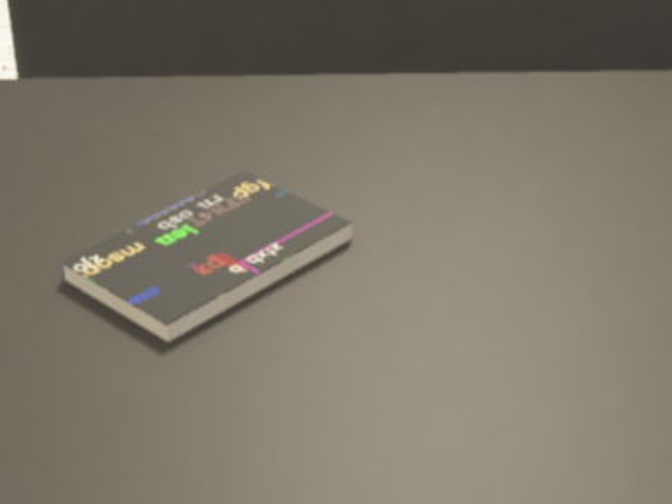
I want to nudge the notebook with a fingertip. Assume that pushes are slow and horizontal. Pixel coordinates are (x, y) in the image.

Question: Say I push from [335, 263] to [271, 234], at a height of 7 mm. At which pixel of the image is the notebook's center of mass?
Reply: [208, 250]

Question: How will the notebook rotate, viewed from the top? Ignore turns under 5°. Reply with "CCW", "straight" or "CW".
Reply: CCW
